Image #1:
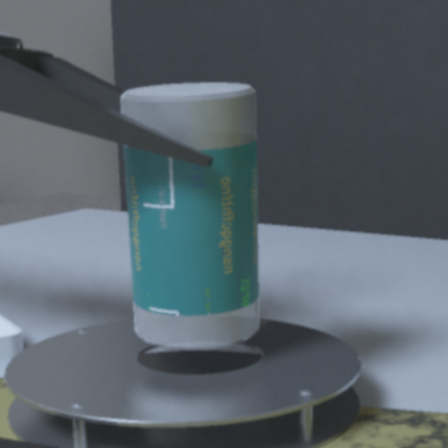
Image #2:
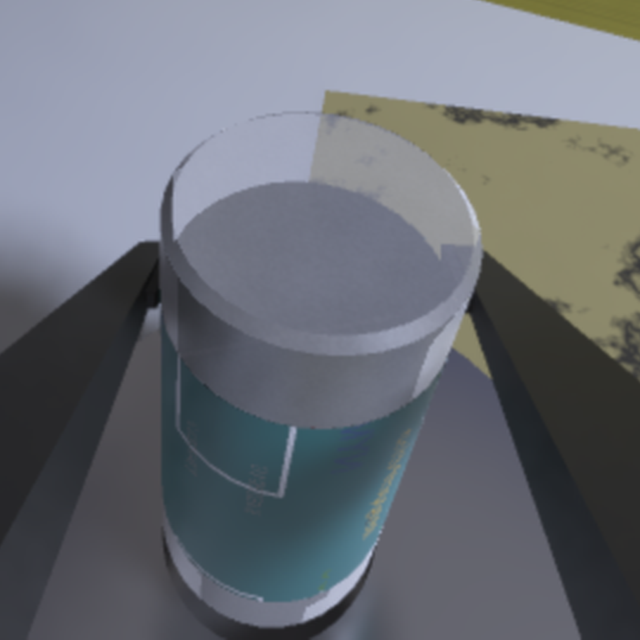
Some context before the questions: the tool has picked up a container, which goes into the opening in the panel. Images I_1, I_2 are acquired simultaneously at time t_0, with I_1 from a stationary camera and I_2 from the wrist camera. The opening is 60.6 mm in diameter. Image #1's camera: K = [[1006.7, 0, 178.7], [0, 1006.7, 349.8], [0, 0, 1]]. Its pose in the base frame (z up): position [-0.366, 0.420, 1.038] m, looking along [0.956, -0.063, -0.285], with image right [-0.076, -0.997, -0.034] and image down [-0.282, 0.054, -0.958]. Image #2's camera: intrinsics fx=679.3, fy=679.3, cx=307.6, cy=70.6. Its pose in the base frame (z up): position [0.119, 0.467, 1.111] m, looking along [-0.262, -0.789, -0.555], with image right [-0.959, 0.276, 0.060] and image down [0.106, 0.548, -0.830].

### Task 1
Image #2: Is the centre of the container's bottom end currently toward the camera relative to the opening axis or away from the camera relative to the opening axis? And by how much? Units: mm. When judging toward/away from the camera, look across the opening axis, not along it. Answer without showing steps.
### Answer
0.8 mm toward

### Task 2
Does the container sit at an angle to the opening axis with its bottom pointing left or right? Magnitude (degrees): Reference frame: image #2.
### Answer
3° left

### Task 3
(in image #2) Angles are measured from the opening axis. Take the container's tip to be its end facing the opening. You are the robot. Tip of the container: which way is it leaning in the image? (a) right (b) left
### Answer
b
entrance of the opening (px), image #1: (199, 355)
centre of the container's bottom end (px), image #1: (197, 330)
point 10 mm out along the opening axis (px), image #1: (199, 334)
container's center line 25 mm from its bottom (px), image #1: (195, 279)
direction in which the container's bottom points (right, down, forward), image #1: [0.04, 0.94, 0.34]
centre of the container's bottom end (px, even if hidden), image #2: (271, 496)
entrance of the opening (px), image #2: (270, 514)
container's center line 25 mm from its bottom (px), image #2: (280, 449)
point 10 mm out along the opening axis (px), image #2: (271, 497)
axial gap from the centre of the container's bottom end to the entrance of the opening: 12.2 mm
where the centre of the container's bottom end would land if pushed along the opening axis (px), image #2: (270, 517)
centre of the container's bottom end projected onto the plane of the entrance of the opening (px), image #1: (198, 354)
